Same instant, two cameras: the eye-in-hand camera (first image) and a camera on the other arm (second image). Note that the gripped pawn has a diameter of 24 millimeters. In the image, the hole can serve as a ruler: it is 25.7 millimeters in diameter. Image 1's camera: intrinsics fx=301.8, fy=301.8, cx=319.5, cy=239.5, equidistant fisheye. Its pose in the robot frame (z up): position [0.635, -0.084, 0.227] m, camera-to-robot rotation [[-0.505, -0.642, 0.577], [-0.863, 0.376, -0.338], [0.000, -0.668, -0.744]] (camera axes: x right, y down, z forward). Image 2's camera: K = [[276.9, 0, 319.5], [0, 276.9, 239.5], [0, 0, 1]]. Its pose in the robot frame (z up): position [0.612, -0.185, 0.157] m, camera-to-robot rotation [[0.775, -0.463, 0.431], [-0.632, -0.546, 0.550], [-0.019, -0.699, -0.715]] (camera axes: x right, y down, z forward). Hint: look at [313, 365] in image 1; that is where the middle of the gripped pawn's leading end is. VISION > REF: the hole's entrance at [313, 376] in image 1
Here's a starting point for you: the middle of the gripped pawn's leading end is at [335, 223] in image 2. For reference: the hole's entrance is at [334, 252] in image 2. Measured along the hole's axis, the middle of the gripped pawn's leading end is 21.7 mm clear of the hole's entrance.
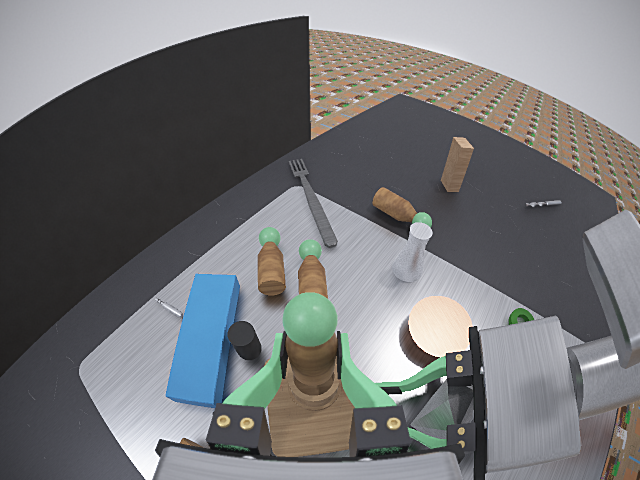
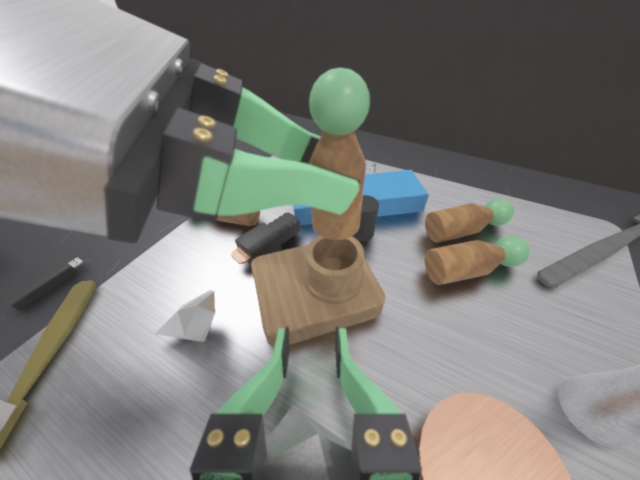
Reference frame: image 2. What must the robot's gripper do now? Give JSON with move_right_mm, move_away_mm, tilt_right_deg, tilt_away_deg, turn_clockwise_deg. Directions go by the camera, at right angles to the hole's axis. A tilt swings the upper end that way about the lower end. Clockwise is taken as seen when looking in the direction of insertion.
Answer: {"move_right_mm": 0.0, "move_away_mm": 0.0, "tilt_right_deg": 0, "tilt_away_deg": 0, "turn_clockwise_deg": 0}
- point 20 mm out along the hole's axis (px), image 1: [313, 366]
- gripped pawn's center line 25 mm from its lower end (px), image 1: [312, 350]
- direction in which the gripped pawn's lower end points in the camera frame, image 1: [0.00, 0.67, 0.74]
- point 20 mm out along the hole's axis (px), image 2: [335, 226]
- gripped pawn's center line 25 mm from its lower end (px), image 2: [337, 182]
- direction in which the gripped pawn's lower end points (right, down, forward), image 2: [0.02, 0.70, 0.72]
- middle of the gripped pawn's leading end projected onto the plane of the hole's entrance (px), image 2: [334, 252]
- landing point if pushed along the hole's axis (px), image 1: [313, 376]
